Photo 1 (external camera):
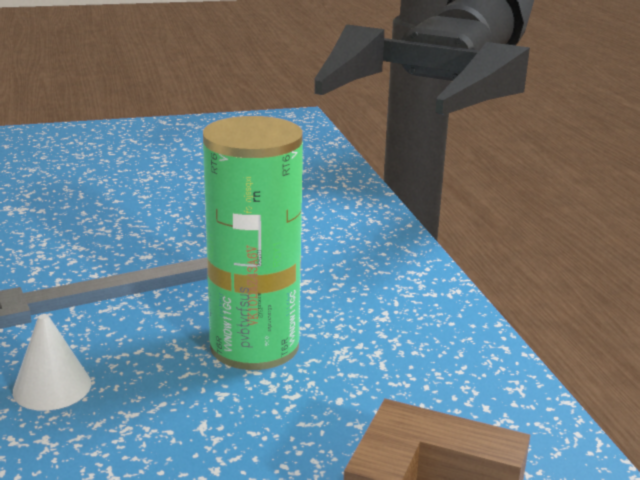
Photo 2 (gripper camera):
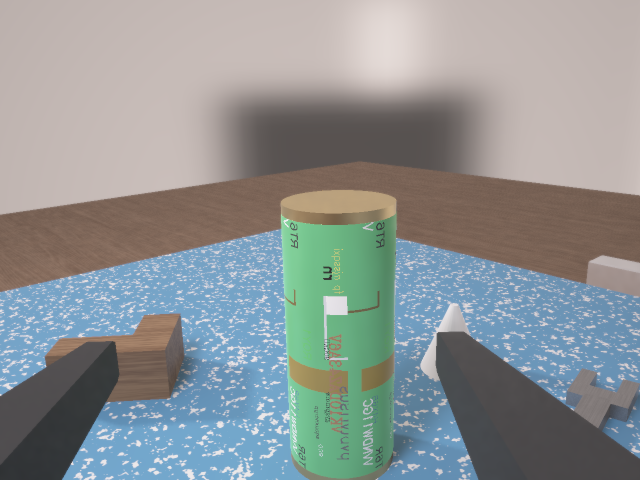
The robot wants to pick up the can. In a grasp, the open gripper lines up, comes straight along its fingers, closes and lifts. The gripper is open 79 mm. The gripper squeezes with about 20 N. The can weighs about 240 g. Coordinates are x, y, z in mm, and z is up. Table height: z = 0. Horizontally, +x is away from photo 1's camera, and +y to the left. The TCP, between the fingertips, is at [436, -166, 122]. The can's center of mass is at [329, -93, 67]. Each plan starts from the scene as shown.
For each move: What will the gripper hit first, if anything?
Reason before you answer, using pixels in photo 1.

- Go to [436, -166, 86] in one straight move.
Path of the gripper's tip: [377, 96] to [374, 148]
Height above the table: 122 mm to 86 mm
Nothing is in the way.
Answer: Nothing

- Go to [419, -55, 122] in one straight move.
Path of the gripper's tip: [377, 96] to [203, 100]
Height above the table: 122 mm to 122 mm
Nothing is in the way.
Answer: Nothing

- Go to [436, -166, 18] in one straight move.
Path of the gripper's tip: [377, 96] to [369, 241]
Height above the table: 122 mm to 18 mm
After 94 mm, the body of the gripper hits the table at [444, 180].
Answer: The table

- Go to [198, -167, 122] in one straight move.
Path of the gripper's tip: [377, 96] to [414, 269]
Height above the table: 122 mm to 122 mm
Nothing is in the way.
Answer: Nothing
